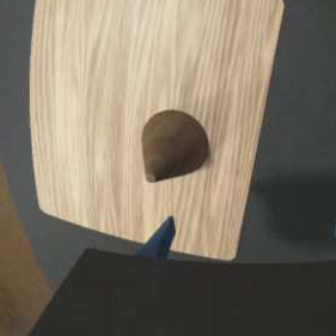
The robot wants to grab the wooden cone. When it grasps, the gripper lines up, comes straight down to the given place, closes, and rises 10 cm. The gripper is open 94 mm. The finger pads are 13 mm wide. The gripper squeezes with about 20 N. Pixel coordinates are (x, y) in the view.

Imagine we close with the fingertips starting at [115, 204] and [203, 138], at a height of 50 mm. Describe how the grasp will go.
It's held firmly, and lifts cleanly.
